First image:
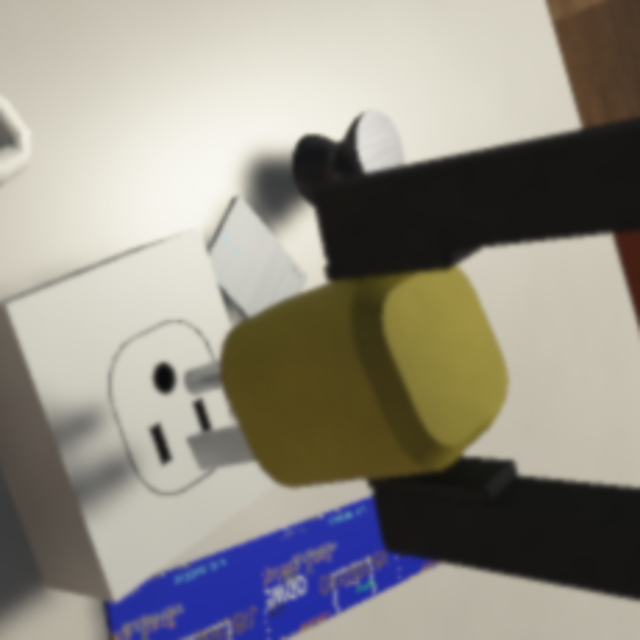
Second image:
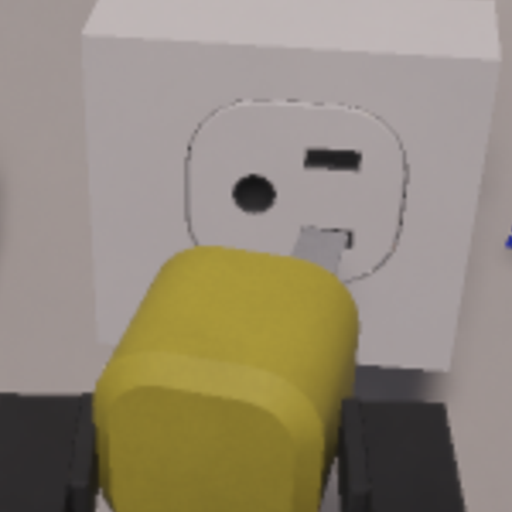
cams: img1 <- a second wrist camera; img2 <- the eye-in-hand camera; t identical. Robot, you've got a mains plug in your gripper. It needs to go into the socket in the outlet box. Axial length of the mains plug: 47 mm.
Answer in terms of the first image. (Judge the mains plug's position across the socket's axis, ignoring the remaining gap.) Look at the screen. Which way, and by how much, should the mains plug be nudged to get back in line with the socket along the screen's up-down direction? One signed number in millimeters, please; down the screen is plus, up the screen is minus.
-2 mm
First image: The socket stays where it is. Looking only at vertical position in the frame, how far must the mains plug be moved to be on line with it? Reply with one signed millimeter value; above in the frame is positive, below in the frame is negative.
+2 mm
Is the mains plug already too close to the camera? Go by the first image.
Yes
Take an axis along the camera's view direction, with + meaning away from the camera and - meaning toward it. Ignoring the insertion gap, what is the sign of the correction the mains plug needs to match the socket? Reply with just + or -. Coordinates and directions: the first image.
+
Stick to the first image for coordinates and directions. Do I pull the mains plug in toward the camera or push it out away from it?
Push it out away from the camera, 4 mm.
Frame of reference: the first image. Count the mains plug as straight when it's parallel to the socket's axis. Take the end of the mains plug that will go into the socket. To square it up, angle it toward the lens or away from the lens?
Toward the lens
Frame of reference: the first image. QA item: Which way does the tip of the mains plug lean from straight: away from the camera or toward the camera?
The tip leans 2.5° away from the camera.
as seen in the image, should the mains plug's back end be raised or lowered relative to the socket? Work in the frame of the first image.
it should be lowered.
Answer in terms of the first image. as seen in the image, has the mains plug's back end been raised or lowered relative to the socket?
it's been raised.
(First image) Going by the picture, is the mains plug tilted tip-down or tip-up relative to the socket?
tip-down
